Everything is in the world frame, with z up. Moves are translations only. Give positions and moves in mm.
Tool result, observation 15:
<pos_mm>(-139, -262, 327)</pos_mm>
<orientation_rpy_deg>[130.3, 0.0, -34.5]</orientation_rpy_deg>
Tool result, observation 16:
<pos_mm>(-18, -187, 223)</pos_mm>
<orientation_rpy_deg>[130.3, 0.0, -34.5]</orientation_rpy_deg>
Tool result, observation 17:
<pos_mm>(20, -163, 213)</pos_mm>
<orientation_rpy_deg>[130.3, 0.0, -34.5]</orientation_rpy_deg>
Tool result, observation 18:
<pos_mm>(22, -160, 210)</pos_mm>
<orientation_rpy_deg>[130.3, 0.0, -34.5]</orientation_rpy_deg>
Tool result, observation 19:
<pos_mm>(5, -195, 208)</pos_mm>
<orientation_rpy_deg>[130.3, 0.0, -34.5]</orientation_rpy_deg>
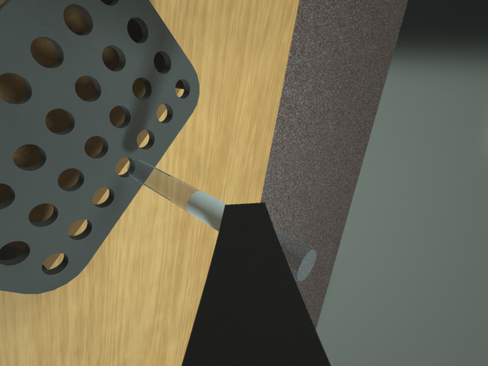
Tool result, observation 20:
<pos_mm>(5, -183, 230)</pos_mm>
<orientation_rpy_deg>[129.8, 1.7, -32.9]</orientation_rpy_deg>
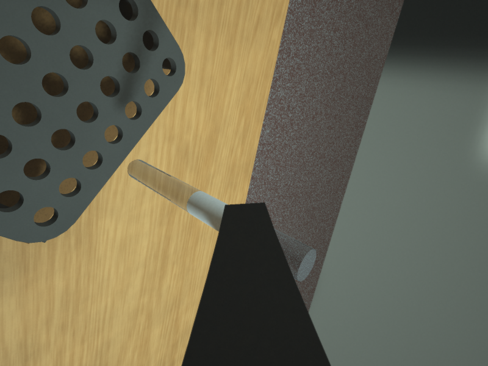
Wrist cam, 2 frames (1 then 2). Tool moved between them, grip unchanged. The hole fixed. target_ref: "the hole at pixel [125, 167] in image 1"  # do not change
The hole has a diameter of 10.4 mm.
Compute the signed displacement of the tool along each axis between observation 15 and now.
(144, 79, -97)
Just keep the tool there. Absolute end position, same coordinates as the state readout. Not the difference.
(5, -183, 230)
